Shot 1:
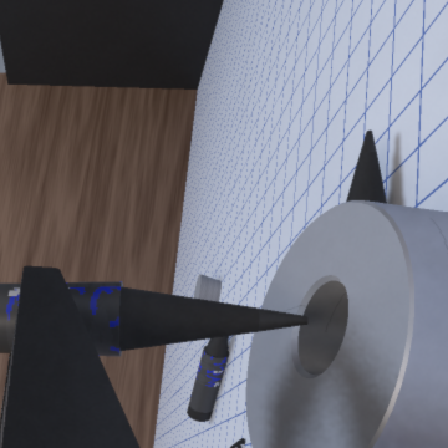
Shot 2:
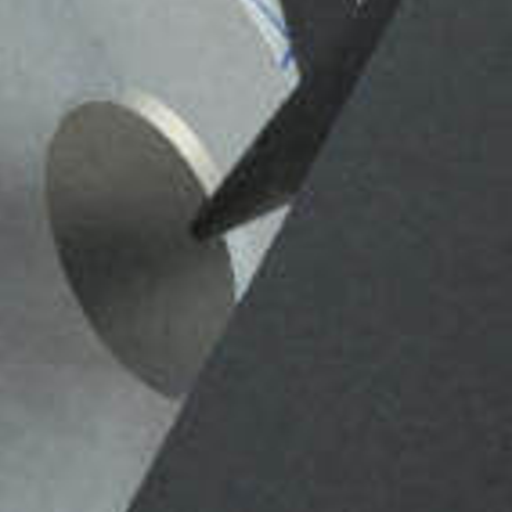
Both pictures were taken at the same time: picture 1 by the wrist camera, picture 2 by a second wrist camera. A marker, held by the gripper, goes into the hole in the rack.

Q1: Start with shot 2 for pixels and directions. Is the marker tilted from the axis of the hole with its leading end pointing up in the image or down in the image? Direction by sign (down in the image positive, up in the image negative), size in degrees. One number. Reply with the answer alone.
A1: 12
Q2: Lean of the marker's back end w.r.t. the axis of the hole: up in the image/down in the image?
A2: Up
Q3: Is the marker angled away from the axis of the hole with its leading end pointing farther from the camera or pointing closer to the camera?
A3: Farther
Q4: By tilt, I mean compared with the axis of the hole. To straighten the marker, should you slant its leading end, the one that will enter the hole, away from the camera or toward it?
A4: toward
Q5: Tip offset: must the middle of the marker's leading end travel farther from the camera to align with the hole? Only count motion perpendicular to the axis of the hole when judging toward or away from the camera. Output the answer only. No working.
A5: No
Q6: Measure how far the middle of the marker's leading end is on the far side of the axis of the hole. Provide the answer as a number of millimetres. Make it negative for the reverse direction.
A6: 1.0
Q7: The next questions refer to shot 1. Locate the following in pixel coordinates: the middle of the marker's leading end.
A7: (307, 320)
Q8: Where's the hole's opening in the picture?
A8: (317, 327)
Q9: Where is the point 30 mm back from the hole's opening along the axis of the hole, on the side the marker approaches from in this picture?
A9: (159, 301)
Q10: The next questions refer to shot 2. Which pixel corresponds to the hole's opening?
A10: (155, 240)
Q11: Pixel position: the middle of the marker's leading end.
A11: (199, 231)
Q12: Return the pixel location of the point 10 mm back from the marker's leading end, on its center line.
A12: (303, 148)
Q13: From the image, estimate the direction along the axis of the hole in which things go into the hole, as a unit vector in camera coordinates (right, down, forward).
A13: [-0.83, 0.40, 0.39]
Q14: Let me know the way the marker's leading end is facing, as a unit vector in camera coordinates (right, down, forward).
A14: [-0.65, 0.55, 0.52]
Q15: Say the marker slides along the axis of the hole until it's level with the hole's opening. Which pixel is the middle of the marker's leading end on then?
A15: (167, 245)
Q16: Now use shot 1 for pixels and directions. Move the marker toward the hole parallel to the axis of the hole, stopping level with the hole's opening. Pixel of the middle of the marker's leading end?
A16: (320, 322)
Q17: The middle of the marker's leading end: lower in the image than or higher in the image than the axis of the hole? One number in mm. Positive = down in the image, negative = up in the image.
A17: -1.0
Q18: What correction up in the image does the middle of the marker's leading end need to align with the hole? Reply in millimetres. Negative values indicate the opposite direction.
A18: -1.0
